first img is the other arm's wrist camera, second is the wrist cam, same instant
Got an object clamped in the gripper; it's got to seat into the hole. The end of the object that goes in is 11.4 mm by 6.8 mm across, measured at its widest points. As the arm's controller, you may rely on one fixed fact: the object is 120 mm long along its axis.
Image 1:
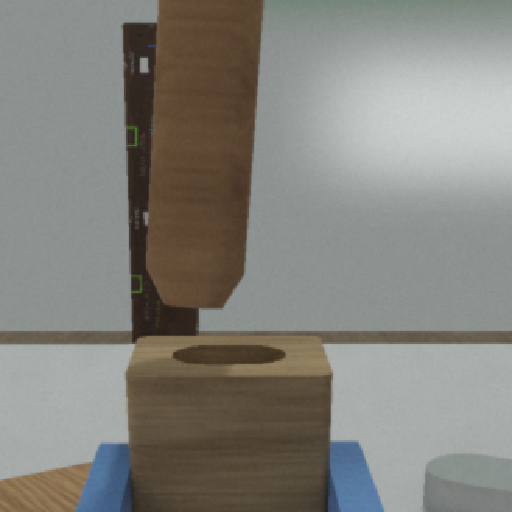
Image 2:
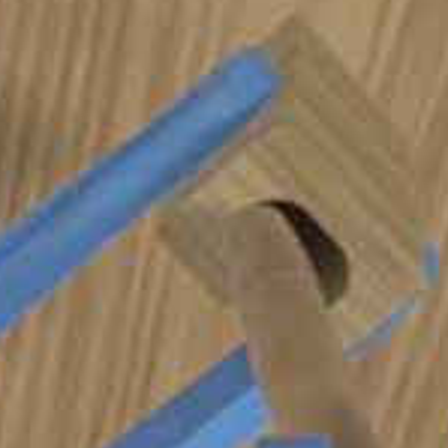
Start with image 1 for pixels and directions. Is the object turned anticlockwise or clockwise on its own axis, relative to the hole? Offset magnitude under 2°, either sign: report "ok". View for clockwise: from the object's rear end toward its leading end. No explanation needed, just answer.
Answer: Clockwise

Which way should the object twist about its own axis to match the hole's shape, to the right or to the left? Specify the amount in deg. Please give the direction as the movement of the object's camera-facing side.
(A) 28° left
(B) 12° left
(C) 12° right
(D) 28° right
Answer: C

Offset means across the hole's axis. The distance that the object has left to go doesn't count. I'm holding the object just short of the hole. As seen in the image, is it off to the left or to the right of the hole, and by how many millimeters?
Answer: To the left, 4 mm

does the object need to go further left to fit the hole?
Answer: no

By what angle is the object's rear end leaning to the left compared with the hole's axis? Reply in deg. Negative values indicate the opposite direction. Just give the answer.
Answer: -4

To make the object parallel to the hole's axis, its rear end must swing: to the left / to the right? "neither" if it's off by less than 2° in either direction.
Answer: Left

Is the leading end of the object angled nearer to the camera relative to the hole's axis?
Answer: Yes

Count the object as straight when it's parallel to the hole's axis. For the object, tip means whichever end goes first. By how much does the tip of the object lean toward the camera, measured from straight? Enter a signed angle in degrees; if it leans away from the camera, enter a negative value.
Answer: 7°
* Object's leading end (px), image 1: [193, 306]
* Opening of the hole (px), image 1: [229, 354]
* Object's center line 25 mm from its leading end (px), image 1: [206, 74]
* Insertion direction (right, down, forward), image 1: [0.00, 0.93, 0.36]
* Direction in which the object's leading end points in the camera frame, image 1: [-0.07, 0.97, 0.25]
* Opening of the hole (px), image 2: [292, 256]
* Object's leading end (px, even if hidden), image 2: [263, 246]
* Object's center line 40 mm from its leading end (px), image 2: [313, 395]
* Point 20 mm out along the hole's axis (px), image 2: [287, 326]
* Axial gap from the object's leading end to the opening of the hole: 6 mm
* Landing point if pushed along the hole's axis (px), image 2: [265, 228]
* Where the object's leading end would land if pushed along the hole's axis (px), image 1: [194, 354]

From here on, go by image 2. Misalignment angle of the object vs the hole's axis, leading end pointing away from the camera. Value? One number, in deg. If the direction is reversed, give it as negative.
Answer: +2

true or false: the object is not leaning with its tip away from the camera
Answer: false
